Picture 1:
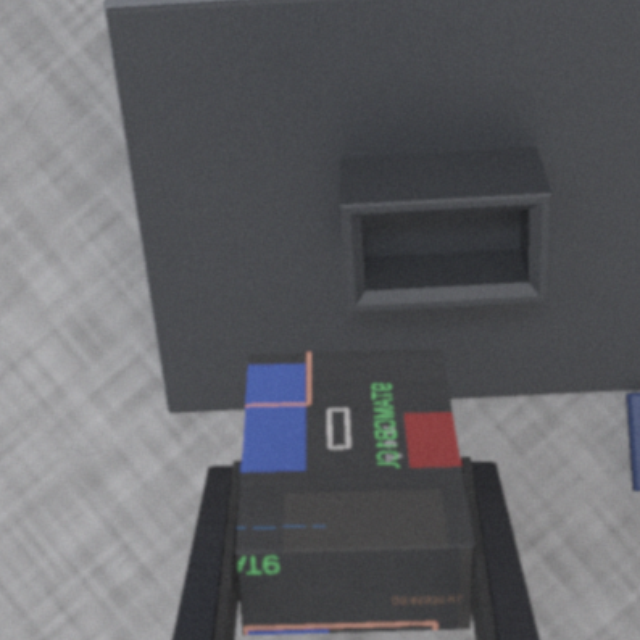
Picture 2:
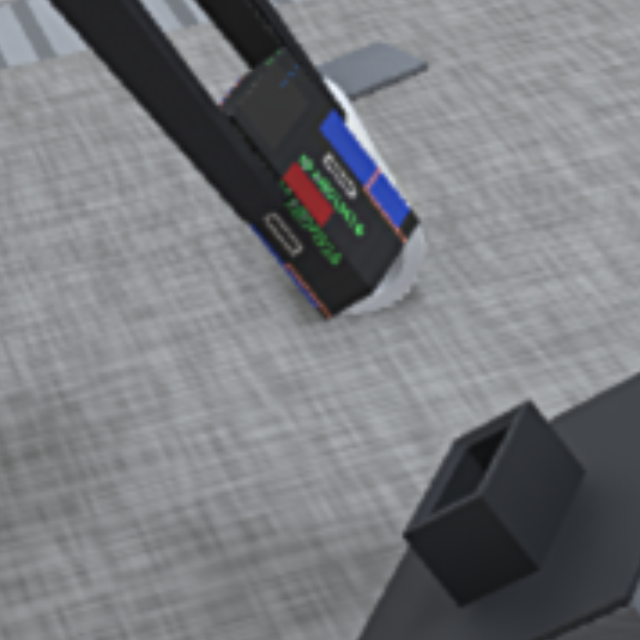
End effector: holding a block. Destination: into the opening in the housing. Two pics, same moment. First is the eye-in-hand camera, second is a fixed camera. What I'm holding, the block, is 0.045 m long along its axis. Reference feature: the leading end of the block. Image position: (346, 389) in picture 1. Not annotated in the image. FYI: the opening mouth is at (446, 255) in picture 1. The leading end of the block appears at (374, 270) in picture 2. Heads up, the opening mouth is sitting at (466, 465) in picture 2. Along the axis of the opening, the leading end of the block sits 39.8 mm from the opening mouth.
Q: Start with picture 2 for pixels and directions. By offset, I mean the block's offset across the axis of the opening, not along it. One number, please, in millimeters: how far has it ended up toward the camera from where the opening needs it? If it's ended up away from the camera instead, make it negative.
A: -15 mm

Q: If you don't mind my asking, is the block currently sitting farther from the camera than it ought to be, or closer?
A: farther

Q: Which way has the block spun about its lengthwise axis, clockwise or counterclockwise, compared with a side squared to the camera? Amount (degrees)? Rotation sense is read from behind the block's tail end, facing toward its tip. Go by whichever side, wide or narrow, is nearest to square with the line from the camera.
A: clockwise, 36°

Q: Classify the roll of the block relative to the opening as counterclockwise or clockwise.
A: clockwise

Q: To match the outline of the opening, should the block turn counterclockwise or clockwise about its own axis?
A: counterclockwise

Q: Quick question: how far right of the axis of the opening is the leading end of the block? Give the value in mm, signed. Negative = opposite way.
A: 10

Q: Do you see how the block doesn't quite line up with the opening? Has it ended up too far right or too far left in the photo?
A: It's ended up too far right.
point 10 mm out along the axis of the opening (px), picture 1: (451, 283)
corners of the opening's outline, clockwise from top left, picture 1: (361, 223), (531, 213), (529, 287), (365, 296)
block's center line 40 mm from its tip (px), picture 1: (354, 567)
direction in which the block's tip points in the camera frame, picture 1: [-0.01, -0.54, 0.84]
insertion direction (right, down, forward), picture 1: [0.01, -0.54, 0.84]
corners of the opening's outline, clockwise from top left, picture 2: (460, 441), (512, 413), (471, 491), (418, 518)
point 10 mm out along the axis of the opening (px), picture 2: (436, 428)
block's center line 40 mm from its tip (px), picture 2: (249, 113)
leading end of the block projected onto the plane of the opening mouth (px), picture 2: (489, 419)
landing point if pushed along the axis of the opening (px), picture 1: (344, 263)

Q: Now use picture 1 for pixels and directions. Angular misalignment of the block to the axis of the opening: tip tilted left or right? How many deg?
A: left, 1°
